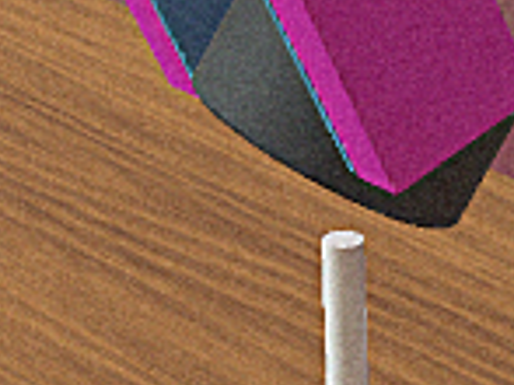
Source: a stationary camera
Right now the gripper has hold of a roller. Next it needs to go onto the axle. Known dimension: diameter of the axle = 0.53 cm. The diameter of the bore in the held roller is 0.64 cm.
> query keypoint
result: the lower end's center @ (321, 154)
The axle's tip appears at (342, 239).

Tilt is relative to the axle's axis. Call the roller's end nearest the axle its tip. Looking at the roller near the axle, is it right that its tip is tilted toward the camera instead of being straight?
Yes

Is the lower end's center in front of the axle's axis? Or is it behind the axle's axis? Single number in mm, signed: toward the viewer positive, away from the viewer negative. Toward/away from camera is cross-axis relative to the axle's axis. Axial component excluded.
-2.2

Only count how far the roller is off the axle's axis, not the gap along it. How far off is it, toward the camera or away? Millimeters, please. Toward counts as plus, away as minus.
-2.2 mm

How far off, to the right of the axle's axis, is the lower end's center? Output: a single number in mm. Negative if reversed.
-2.2

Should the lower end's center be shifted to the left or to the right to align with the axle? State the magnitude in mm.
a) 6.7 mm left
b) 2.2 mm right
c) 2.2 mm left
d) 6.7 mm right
b

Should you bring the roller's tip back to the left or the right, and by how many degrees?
The right, 31°

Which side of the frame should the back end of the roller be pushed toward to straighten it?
Left

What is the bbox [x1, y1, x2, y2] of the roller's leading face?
[188, 77, 454, 233]

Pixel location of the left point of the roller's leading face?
(188, 83)

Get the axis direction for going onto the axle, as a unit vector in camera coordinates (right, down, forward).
[0.06, 0.93, 0.36]

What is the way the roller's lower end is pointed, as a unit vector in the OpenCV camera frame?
[-0.47, 0.86, 0.20]

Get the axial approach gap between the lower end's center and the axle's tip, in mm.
10.6

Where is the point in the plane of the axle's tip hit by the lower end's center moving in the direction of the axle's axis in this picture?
(324, 232)
